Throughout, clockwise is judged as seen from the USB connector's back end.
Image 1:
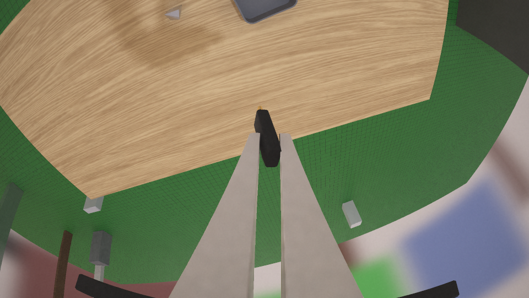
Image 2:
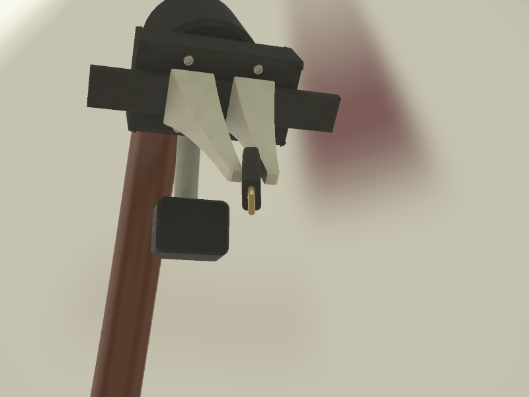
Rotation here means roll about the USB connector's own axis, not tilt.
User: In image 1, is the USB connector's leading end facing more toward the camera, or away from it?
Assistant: Away

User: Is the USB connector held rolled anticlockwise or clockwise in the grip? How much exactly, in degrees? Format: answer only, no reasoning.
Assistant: Clockwise, 11°

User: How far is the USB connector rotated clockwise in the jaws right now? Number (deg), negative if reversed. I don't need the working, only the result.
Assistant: +11
